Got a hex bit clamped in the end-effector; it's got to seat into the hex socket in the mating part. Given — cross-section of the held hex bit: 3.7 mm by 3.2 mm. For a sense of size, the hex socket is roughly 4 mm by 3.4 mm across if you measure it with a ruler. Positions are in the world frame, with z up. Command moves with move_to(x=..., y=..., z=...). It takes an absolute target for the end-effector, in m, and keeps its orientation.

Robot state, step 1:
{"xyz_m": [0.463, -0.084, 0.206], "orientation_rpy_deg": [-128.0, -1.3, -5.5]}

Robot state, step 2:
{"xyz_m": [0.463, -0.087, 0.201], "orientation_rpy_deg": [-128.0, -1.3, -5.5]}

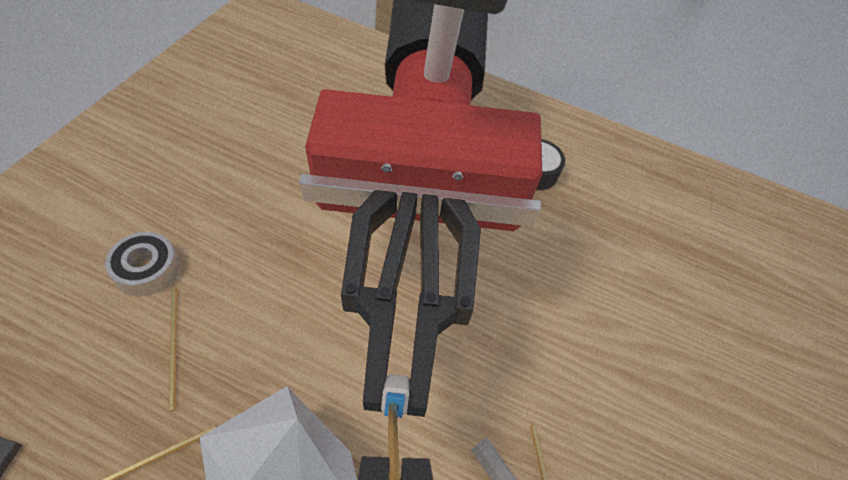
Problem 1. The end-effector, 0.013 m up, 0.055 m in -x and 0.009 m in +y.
move_to(x=0.408, y=-0.078, z=0.214)
